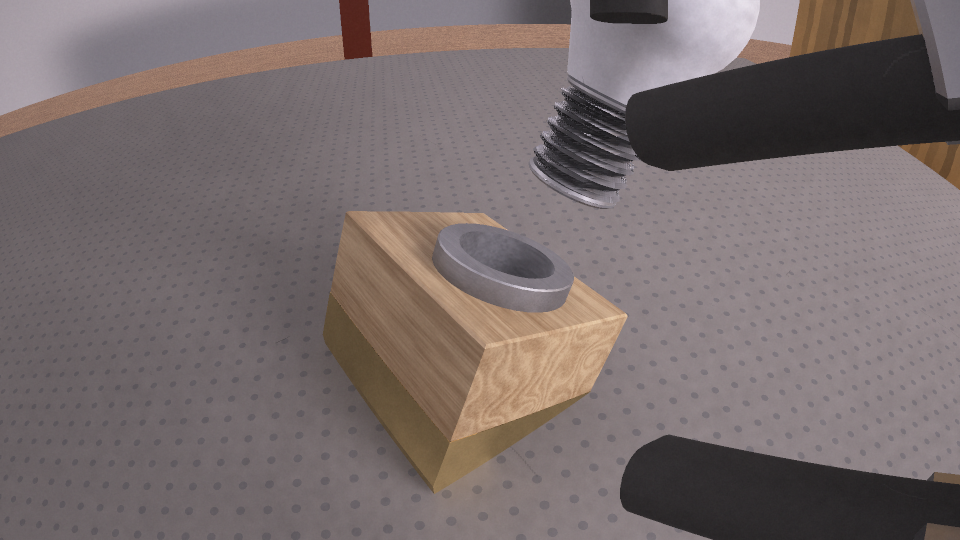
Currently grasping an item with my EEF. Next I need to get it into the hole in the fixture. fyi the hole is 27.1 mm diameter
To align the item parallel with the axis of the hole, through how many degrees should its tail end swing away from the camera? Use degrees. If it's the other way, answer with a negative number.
6

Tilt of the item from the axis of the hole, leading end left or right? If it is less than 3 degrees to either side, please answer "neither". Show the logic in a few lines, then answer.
Leading end at (571, 184)
30 mm back along its center line: (622, 80)
If it were straight, that would be at (610, 75)
The difference has a component of 12.1 px right
At about 4.08 px/mm, that's 12.1 / 4.08 = 3.0 mm
Its tail end leans asin(3.0 / 30) = 6° that way, so its leading end points left
Answer: left

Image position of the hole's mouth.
(507, 253)

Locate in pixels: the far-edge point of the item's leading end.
(574, 172)

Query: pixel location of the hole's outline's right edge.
(554, 270)

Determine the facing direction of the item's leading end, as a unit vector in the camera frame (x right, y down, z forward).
[-0.36, 0.79, 0.49]

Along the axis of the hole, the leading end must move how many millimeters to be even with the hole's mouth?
23.3 mm

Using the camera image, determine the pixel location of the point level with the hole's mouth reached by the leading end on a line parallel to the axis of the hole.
(542, 263)
